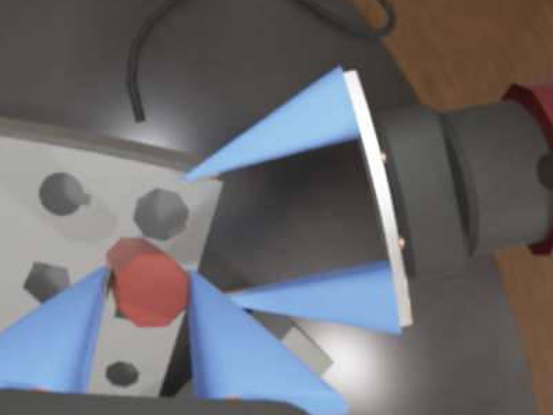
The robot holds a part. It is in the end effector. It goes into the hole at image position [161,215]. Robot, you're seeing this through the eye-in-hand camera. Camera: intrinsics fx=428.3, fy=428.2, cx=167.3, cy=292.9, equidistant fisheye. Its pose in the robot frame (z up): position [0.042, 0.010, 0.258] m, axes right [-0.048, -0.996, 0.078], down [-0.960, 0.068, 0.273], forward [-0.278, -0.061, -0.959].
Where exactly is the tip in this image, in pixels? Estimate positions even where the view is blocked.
(131, 263)

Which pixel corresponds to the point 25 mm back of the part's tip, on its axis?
(138, 272)

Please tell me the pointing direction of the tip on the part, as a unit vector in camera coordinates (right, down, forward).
[-0.20, -0.22, 0.96]

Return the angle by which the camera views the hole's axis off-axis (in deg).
17.9

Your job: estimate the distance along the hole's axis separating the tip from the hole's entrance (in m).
0.0207

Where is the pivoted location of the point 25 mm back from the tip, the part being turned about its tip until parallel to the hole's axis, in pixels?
(128, 289)

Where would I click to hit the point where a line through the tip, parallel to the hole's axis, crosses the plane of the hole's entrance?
(133, 246)

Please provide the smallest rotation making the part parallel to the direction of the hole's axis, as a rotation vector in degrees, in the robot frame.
[-10, -15, -1]

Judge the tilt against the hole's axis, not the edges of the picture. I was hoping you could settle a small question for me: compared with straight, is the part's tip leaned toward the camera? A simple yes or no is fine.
No

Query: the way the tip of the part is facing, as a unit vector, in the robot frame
[-0.05, 0.12, -0.99]

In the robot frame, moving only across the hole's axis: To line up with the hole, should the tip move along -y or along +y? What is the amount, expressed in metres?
0.0141 m -y

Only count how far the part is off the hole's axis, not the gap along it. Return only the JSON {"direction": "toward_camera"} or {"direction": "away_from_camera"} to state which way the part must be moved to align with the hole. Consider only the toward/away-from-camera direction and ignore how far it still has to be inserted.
{"direction": "toward_camera"}

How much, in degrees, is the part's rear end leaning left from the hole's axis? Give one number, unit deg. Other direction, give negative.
-8.9

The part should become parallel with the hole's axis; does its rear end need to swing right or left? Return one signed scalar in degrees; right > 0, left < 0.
-8.9

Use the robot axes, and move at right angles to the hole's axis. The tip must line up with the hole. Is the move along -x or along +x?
+x
